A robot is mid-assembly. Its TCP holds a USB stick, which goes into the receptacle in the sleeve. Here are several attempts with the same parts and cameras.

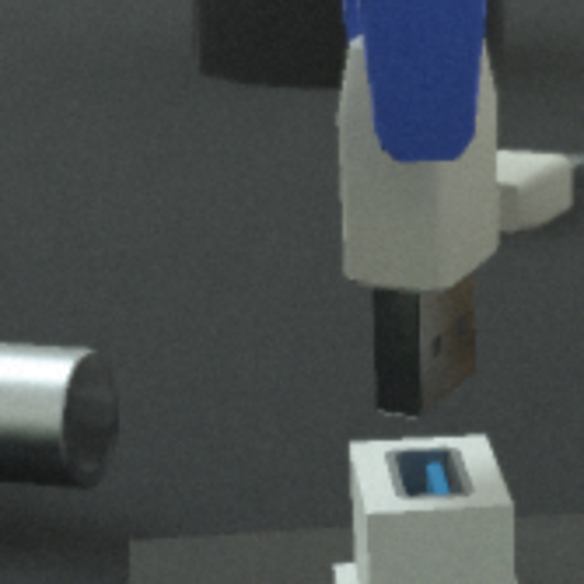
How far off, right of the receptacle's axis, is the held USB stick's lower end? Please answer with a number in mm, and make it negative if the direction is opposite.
0
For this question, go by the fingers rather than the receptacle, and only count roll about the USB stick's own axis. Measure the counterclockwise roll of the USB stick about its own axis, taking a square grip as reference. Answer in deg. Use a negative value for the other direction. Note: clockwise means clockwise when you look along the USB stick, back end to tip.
-30
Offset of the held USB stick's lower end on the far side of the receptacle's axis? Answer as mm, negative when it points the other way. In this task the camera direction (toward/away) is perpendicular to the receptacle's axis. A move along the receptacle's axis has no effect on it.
-2
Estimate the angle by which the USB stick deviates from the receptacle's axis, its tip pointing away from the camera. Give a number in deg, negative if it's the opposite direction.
6
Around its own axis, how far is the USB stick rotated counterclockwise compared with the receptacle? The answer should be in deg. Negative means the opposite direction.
-30
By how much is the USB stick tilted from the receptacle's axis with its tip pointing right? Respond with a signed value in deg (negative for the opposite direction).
0
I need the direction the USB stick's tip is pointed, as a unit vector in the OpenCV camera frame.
[-0.02, 0.88, 0.48]

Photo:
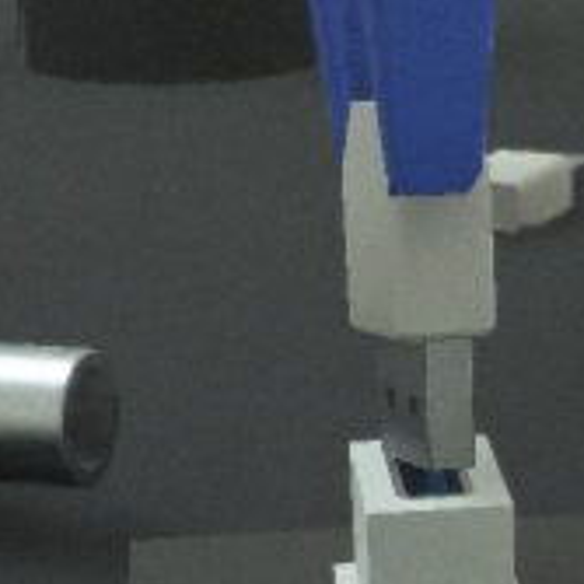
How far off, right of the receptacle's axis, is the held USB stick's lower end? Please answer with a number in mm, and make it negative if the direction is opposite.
0
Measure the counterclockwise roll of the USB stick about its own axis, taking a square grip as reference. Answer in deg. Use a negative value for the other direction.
11
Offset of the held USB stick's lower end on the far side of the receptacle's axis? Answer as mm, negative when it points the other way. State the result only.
0
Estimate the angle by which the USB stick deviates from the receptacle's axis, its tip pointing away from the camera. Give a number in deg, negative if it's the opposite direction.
-9
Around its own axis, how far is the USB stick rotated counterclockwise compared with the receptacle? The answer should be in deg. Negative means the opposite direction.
17
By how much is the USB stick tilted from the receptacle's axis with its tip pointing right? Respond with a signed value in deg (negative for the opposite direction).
1
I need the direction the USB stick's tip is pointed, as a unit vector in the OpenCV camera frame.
[0.02, 0.97, 0.25]

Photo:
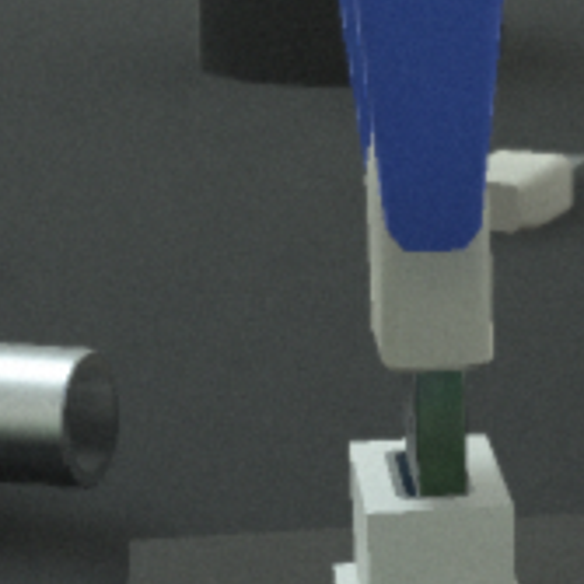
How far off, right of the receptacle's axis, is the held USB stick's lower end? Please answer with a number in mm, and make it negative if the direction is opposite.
1
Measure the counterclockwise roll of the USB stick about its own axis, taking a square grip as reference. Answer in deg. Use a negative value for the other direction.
0
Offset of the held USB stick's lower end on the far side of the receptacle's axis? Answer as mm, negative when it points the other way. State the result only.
-3
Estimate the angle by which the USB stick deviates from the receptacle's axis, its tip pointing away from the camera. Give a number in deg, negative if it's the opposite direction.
1
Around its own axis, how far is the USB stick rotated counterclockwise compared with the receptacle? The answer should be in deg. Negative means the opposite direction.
0
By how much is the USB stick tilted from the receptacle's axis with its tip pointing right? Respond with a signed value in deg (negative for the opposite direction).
0
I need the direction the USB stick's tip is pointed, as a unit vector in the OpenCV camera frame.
[-0.01, 0.91, 0.41]
